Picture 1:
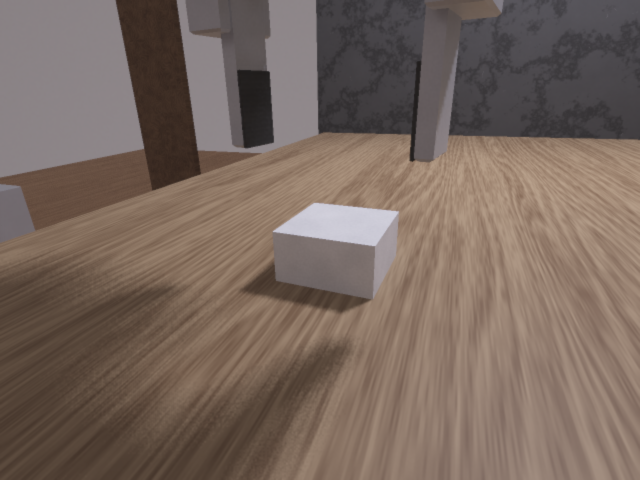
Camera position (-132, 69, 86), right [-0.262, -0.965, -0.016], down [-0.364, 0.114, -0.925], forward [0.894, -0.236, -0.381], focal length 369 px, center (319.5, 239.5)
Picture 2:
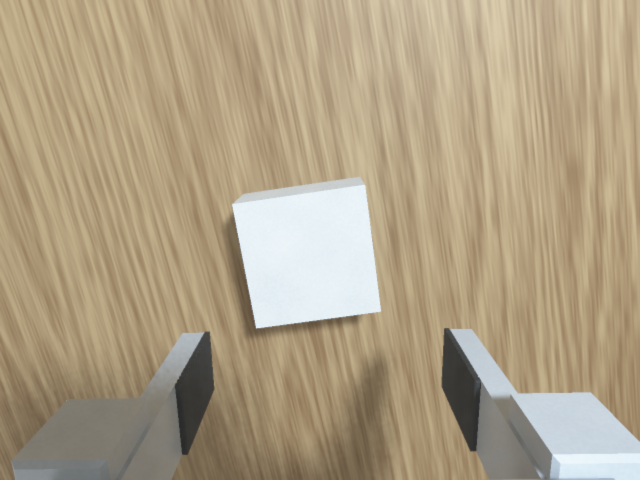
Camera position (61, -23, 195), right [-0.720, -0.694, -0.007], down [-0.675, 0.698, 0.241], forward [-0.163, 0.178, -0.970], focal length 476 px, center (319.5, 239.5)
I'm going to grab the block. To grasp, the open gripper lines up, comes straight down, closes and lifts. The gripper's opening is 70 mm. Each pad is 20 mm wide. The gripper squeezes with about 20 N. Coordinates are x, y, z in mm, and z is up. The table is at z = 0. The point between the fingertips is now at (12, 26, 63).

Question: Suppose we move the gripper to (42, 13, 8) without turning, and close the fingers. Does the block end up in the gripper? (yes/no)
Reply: yes

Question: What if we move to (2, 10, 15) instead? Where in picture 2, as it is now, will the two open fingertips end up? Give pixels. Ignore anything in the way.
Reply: (283, 290) and (458, 288)

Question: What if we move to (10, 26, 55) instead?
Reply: (221, 351) and (439, 348)

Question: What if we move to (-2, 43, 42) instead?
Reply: (222, 387) and (418, 385)
